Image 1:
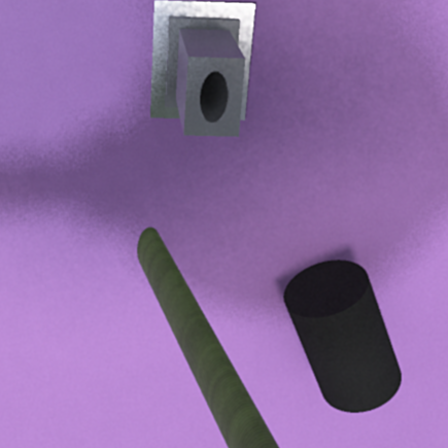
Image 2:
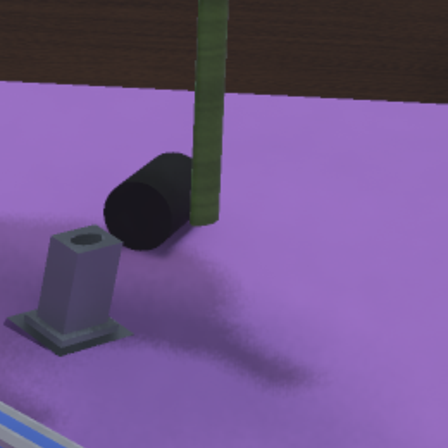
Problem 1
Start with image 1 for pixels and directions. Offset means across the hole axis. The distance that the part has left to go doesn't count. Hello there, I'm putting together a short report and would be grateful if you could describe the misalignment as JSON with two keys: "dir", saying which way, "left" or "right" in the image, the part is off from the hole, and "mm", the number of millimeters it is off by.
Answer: {"dir": "left", "mm": 16}
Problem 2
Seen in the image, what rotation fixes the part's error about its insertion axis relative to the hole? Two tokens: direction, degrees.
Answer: clockwise 1.9
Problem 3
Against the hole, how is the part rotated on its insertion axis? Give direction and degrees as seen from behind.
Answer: Anticlockwise 1.9°
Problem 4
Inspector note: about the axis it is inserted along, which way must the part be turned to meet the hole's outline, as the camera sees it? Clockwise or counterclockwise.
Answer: clockwise
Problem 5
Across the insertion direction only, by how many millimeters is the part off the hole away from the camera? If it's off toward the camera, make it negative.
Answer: +25 mm
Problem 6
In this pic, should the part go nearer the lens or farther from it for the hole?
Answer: Nearer
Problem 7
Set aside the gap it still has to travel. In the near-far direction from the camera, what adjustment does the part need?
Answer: Move it nearer the camera.
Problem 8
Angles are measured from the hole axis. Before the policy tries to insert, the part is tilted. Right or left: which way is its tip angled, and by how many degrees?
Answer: Left, 12.2 degrees
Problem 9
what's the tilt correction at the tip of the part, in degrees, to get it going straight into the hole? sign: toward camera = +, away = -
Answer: -2.8°
